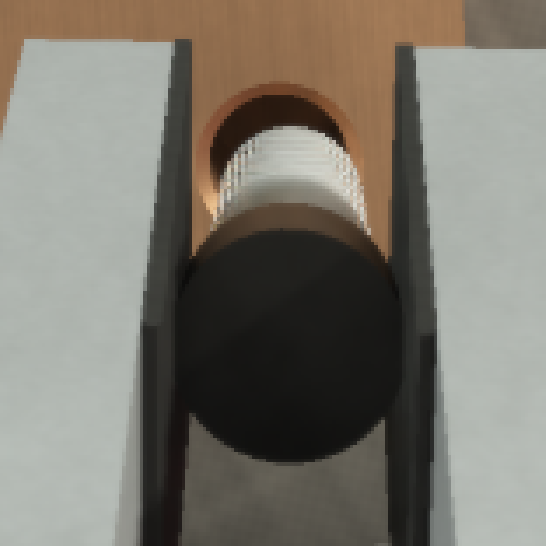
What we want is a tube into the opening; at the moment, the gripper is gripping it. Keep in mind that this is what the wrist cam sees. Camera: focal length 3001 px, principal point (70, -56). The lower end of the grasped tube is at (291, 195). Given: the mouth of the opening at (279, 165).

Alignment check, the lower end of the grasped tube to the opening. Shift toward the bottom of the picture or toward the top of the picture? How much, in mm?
Down, 1 mm
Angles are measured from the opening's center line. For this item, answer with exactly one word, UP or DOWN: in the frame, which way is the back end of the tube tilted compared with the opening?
UP
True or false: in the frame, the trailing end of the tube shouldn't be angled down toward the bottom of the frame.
False
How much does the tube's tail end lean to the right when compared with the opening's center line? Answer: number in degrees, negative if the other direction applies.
-2
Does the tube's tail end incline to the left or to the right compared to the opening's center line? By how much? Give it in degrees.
Left, 2°
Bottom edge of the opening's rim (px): (278, 233)
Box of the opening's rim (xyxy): [209, 96, 349, 233]
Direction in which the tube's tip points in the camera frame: [0.08, -0.04, 1.00]
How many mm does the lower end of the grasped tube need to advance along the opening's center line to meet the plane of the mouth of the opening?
Hard to tell from nearly end-on: probably 0 to 23 mm. A side view would help.
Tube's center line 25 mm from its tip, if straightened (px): (300, 278)
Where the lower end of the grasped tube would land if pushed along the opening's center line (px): (286, 156)
